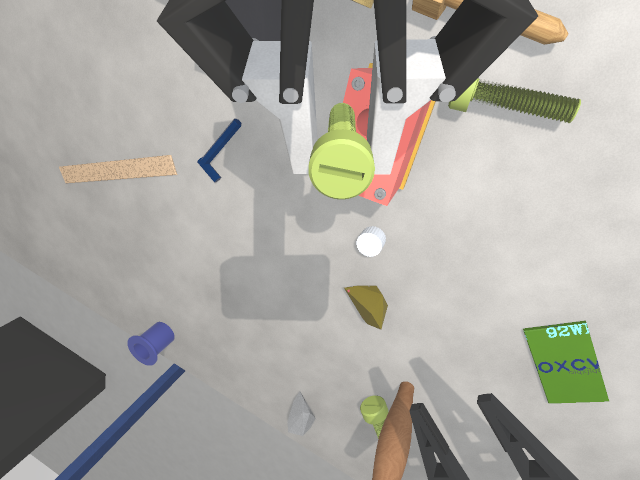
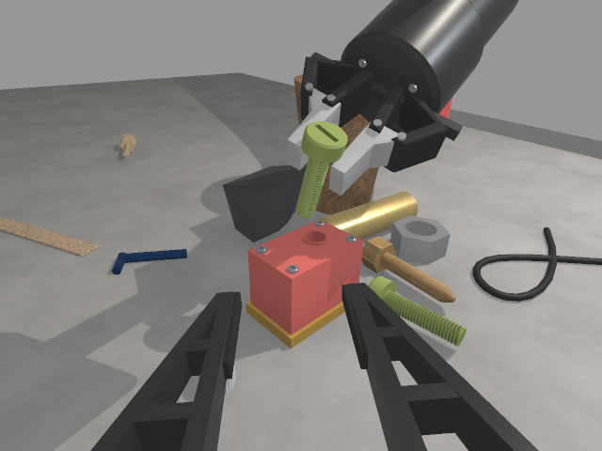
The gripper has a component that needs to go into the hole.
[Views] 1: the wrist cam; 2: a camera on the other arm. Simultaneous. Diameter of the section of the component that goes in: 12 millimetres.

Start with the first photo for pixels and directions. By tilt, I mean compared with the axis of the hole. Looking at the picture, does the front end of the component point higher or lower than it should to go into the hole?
higher
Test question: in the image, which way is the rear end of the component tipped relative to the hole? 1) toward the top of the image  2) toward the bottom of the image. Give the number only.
2
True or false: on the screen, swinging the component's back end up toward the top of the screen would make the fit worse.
False
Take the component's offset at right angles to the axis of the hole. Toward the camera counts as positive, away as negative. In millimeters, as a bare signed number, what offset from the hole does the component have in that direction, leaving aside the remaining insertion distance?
-7.5
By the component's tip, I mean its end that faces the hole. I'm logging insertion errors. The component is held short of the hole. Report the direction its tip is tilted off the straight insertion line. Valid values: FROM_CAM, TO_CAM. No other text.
FROM_CAM
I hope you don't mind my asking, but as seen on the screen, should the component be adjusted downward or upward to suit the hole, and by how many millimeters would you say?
Downward, 8.4 mm
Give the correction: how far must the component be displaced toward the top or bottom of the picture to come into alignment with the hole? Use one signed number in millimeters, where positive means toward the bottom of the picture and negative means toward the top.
+8.4 mm
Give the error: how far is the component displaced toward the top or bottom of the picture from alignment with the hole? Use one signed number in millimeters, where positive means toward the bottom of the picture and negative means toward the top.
-8.4 mm
